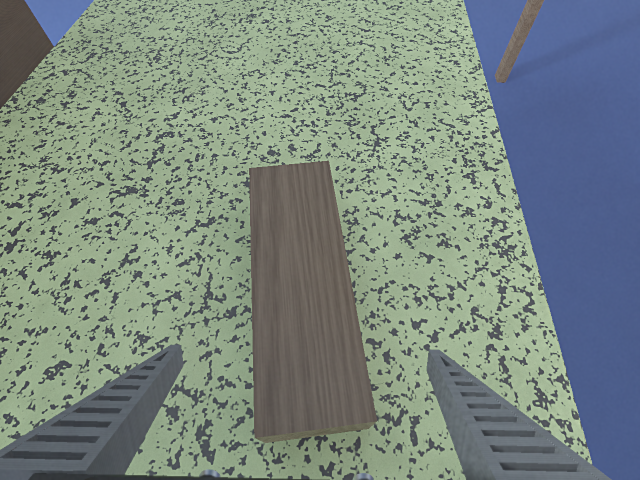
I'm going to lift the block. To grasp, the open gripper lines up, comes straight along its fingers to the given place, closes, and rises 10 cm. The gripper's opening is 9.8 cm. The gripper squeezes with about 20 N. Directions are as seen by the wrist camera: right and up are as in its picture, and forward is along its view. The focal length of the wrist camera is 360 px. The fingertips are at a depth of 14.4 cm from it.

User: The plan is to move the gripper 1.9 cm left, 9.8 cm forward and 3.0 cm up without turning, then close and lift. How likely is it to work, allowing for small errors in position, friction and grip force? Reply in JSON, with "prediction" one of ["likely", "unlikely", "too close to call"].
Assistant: {"prediction": "likely"}

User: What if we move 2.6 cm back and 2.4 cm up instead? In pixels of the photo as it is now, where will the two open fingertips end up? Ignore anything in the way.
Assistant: (152, 307) and (451, 312)

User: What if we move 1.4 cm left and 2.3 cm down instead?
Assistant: (147, 412) and (392, 417)

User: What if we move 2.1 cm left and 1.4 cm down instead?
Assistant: (130, 389) and (375, 394)

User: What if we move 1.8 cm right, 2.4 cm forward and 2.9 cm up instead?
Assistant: (240, 277) and (450, 280)
